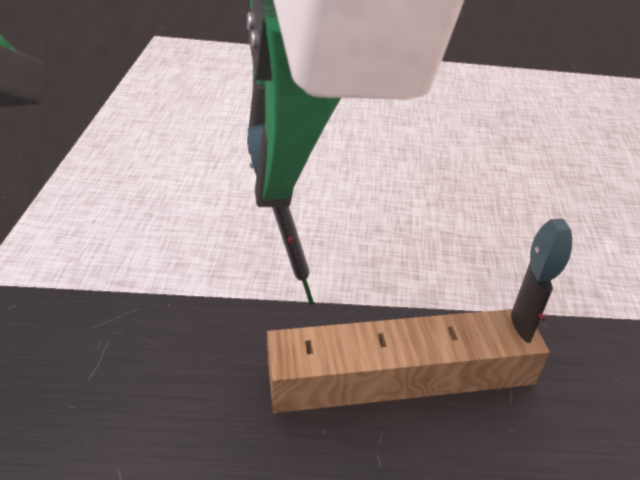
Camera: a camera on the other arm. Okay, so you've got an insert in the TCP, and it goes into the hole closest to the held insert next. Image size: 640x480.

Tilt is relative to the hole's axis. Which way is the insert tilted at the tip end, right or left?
Right

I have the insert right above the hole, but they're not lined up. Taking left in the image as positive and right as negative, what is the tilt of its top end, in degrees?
18°

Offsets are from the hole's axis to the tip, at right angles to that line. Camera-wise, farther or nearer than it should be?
Farther

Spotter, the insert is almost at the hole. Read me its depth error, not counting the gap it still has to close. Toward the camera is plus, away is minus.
-6.2 mm

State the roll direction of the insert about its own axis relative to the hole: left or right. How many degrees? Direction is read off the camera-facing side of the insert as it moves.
right, 3°

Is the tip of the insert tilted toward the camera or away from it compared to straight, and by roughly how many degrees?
Toward the camera, 17°

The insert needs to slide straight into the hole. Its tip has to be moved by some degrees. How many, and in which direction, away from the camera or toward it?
17 degrees, away from the camera.

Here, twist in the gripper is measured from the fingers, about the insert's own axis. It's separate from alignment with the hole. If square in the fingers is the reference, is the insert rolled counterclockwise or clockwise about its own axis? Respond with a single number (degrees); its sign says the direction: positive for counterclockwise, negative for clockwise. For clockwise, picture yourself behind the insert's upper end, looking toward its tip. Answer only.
6
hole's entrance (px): [308, 346]
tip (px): [311, 301]
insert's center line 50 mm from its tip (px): [272, 182]
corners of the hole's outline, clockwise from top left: [304, 340], [310, 339], [313, 353], [307, 354]
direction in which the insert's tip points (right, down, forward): [0.26, 0.88, 0.40]
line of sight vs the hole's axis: 38°
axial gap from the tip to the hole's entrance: 20.0 mm
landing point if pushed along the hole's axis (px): [309, 334]
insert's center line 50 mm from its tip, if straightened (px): [315, 198]
